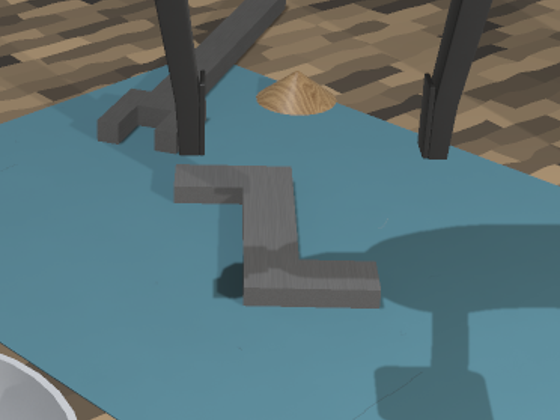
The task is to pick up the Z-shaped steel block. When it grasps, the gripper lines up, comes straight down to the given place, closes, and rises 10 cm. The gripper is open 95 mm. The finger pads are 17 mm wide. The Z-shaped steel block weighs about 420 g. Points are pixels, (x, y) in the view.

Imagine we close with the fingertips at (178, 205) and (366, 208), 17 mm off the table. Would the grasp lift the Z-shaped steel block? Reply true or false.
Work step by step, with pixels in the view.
Way in: clear.
Between the pads: nothing. They close 7 mm short of it.
Answer: false
